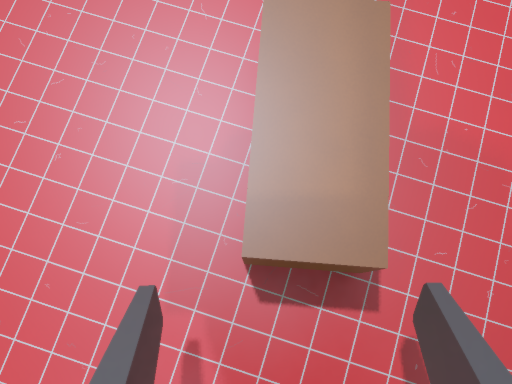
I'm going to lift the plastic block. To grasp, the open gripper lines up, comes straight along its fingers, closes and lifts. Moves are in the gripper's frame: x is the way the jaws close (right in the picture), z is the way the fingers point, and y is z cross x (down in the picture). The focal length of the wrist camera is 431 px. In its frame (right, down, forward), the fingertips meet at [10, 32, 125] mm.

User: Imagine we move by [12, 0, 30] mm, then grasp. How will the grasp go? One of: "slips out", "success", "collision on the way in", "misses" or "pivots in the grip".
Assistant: success

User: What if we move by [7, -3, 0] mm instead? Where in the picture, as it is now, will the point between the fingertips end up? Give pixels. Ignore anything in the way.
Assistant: [315, 294]

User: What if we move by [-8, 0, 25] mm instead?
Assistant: [260, 242]

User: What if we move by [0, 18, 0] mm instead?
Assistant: [286, 338]
